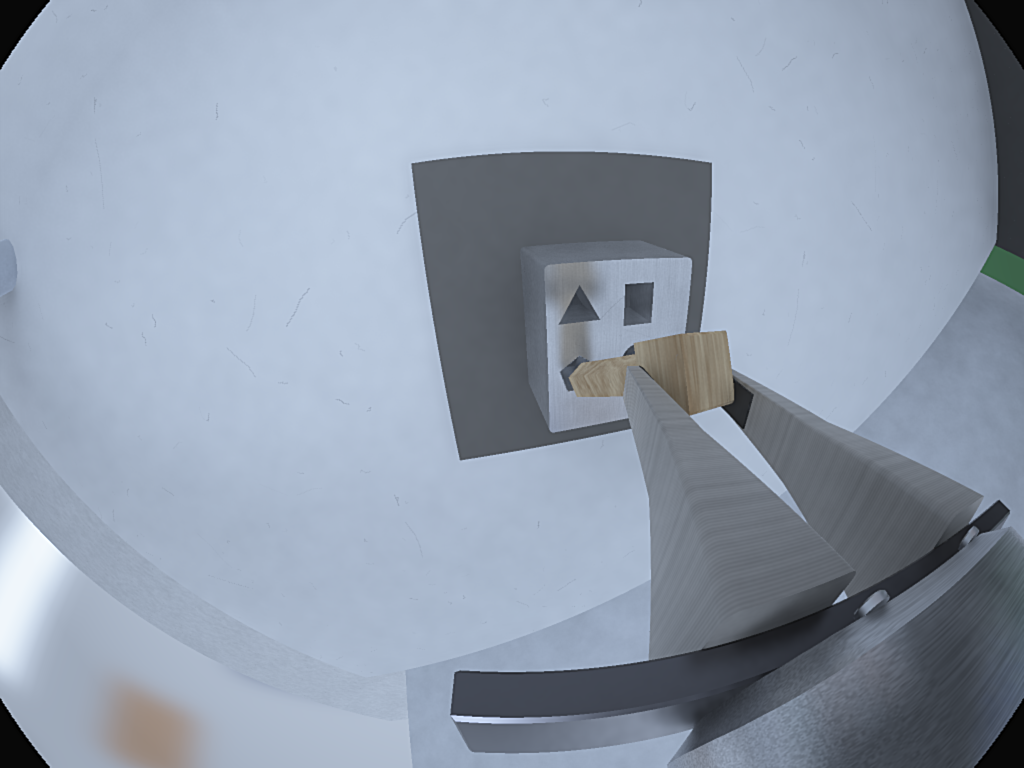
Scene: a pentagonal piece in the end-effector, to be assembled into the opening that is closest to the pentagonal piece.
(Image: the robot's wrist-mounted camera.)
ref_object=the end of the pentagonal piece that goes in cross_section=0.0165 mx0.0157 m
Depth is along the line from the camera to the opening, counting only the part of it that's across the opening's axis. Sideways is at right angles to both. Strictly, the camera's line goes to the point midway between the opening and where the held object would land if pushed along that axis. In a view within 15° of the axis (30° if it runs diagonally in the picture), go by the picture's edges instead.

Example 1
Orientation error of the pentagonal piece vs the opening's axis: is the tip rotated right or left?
Left
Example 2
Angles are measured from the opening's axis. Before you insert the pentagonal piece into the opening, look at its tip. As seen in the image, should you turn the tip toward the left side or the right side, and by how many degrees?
The right side, 28 degrees
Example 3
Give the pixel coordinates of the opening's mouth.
(579, 374)
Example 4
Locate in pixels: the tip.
(583, 381)
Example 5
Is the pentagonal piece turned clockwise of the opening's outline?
Yes.
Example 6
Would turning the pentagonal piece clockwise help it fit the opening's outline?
No.
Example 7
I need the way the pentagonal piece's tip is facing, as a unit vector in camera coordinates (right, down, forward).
[-0.37, 0.04, 0.93]
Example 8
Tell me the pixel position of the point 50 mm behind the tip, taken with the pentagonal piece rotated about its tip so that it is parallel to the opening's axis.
(627, 445)
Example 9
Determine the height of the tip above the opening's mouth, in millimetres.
7 mm
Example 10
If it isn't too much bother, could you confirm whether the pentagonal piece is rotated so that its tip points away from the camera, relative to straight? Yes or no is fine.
Yes
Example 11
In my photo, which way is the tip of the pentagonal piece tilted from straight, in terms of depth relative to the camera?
Away from the camera
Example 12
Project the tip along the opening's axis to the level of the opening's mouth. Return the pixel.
(579, 374)
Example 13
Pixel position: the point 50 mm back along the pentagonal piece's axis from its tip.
(655, 375)
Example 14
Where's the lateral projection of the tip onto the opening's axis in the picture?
(583, 381)
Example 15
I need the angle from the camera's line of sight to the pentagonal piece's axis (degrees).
33°
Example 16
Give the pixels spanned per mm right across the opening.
2.0
